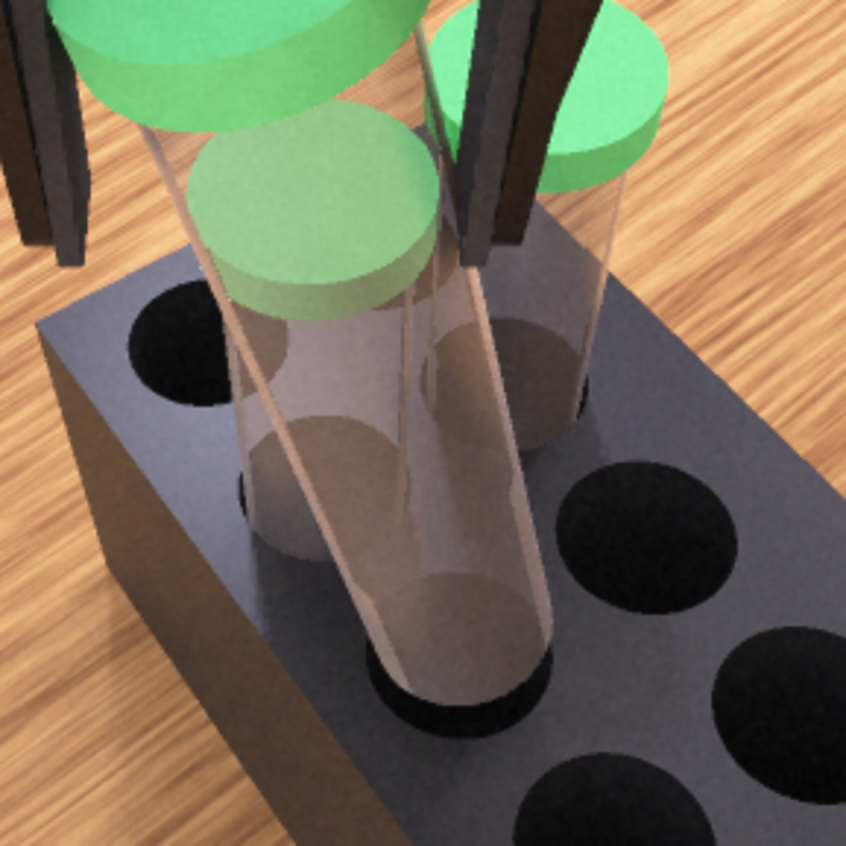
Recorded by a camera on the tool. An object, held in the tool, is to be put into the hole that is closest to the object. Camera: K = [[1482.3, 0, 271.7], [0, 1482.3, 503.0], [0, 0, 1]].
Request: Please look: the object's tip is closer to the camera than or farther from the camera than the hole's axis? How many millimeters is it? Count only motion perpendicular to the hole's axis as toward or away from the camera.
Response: 0.1 mm closer
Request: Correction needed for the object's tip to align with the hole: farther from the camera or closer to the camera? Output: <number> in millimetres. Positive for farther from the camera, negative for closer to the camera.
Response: 0.1
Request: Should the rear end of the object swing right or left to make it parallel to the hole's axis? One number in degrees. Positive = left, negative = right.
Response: -11.6
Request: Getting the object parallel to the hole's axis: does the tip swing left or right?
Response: left
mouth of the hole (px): (458, 652)
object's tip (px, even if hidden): (463, 626)
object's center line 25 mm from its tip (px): (427, 519)
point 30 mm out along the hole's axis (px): (474, 525)
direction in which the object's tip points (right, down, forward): [0.25, 0.51, 0.82]
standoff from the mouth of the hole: 7.0 mm
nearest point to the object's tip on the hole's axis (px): (461, 626)
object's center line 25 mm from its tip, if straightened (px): (477, 515)
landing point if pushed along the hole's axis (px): (459, 653)
